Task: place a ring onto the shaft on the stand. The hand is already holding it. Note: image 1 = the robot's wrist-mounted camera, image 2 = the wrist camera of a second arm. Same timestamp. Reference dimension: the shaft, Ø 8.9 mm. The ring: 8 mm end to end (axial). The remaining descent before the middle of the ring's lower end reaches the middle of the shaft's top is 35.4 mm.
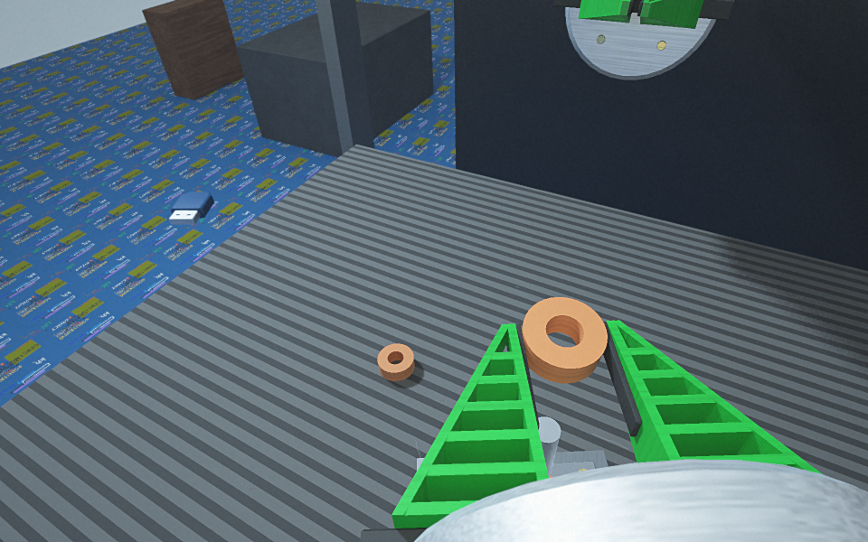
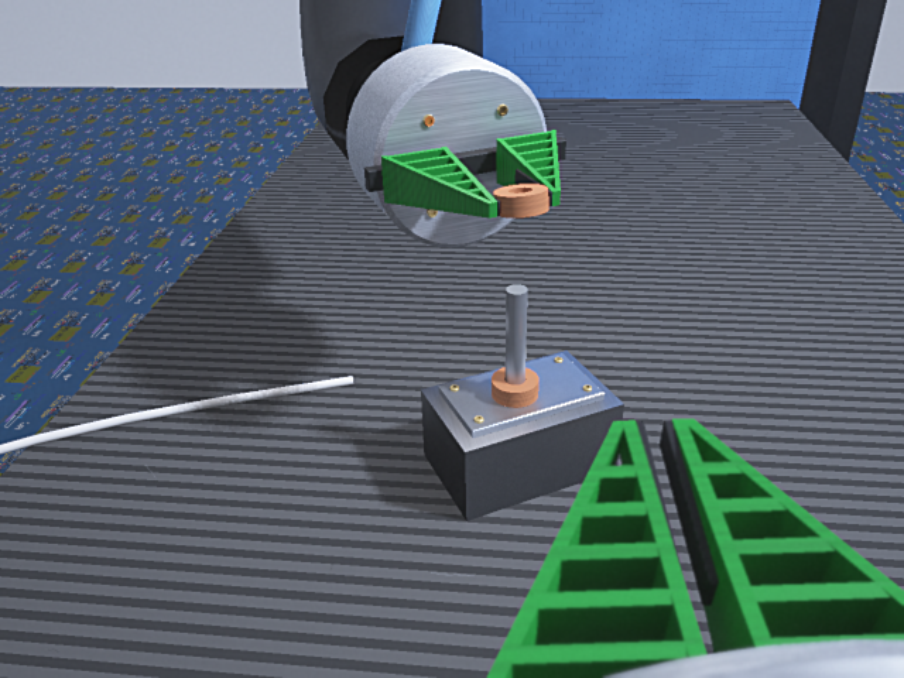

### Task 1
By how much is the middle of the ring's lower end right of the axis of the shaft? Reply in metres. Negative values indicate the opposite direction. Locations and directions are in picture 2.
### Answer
+0.0014
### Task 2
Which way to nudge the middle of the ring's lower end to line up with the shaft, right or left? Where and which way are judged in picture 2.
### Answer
left
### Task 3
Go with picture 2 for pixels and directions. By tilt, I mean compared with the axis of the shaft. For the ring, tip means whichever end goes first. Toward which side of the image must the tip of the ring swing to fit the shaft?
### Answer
Left
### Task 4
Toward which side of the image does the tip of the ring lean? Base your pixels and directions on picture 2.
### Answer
Right
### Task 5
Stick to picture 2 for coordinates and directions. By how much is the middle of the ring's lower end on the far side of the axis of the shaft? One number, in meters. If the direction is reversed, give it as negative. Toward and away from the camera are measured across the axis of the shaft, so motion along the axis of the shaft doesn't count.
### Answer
-0.0028
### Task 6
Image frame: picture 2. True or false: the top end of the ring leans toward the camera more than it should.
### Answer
False
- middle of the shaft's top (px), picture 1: [546, 429]
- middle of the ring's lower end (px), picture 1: [559, 347]
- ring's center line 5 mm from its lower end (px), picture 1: [562, 337]
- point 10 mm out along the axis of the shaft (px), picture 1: [549, 411]
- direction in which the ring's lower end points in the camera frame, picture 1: [0.02, 0.63, 0.78]
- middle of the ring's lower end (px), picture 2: [521, 211]
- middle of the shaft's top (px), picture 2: [516, 289]
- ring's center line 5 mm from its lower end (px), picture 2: [521, 198]
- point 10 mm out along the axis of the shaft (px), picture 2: [517, 267]
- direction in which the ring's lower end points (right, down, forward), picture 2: [0.10, 0.92, 0.37]
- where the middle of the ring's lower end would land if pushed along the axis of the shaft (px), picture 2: [520, 292]
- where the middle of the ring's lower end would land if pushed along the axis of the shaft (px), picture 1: [544, 420]
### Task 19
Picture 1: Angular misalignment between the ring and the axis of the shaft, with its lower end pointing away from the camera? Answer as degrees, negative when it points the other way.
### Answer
+9.0
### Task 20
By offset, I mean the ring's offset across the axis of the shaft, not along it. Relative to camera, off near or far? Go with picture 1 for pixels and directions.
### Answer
Far
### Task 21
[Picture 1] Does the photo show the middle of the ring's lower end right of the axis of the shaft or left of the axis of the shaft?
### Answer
left
